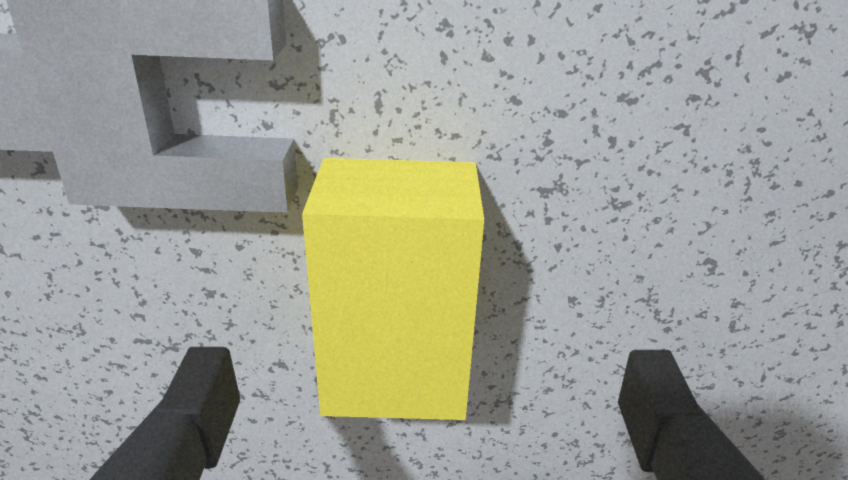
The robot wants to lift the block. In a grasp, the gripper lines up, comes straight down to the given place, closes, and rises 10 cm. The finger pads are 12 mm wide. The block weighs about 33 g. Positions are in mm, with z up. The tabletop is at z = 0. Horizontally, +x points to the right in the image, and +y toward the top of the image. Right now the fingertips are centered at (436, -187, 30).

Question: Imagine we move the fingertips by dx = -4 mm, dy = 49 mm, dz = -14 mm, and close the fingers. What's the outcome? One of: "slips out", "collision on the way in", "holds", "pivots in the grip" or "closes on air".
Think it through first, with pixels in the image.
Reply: Open fingertips: (186, 99) and (624, 101)
Their height above the table: 15 mm
Way in: clear.
Between the pads: nothing. They close 11 mm to the side of it.
Answer: closes on air

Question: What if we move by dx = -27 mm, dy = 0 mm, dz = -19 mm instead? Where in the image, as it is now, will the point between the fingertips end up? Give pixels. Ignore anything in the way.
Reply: (305, 312)
